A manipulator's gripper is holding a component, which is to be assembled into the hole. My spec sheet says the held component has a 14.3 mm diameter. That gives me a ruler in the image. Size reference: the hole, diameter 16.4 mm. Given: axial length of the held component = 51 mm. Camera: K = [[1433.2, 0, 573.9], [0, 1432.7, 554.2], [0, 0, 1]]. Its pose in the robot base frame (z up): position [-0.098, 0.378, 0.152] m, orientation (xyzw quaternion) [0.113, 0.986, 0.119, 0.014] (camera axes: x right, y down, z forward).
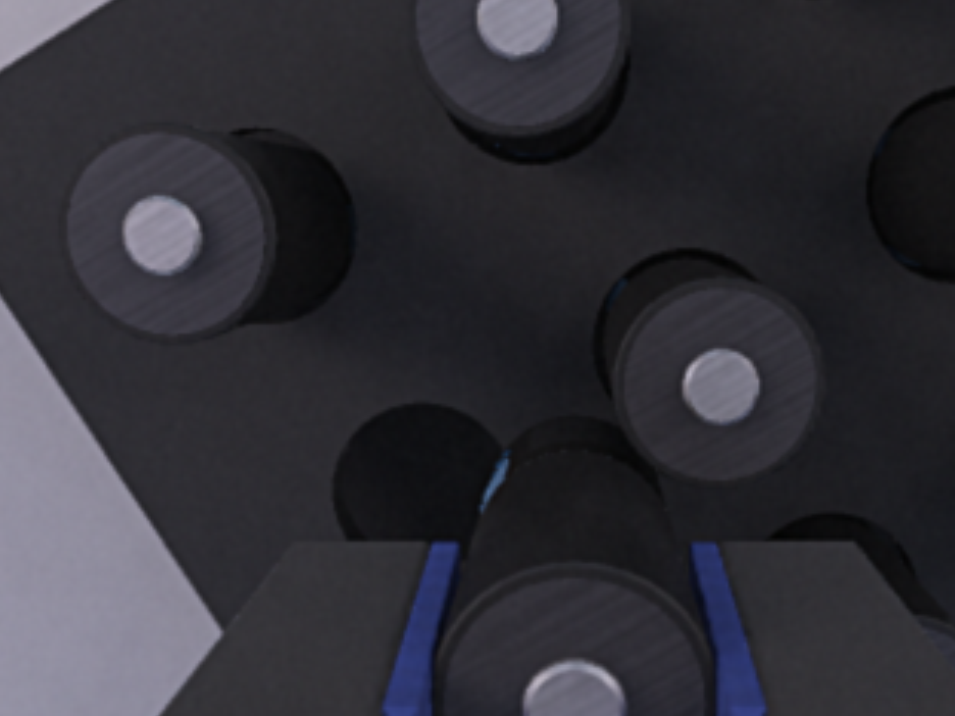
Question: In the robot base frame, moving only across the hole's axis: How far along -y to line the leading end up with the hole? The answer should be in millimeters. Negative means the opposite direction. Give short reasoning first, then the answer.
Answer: Move right ≈ -13.4 mm, along [-0.97, 0.23, 0.00]
Move down in the image ≈ 1.2 mm, along [0.23, 0.97, 0.00]
y: -13.4 × 0.23 + 1.2 × 0.97 = -1.9 mm
Answer: 1.9

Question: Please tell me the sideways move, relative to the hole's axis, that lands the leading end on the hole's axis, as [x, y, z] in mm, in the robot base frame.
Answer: [13.3, -1.8, 0.0]

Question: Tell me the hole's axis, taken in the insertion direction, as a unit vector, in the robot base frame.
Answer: [0.00, 0.00, -1.00]

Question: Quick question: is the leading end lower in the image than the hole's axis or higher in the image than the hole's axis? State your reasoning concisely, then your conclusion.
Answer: Leading end at (574, 499), hole at (423, 494)
Gap along the axis ≈ 8.5 mm
Pushed straight in, it lands at (574, 480)
Its miss has a component of 13.6 px up in the image
Scale that way ≈ 11.04 px/mm
Offset = 13.6 / 11.04 = 1.2 mm
Answer: Higher

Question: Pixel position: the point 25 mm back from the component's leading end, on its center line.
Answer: (574, 575)

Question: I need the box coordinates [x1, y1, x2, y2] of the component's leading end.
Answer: [489, 415, 659, 582]

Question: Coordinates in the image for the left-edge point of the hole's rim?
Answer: (332, 494)

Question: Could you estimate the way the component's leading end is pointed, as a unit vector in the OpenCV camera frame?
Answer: [0.00, -0.24, 0.97]
